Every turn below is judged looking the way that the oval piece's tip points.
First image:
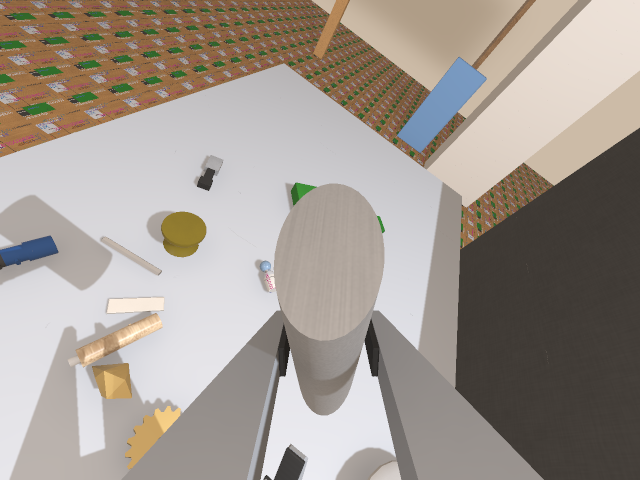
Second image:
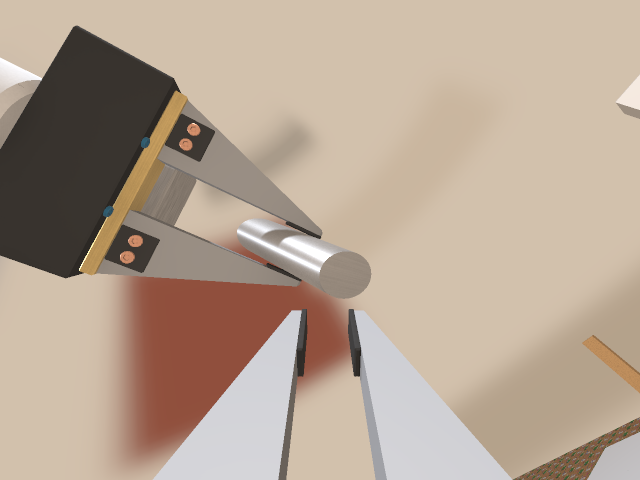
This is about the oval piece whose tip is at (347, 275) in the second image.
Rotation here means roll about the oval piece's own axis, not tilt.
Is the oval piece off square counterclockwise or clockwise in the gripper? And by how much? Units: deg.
Clockwise, 5 degrees
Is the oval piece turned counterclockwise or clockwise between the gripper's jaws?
Clockwise
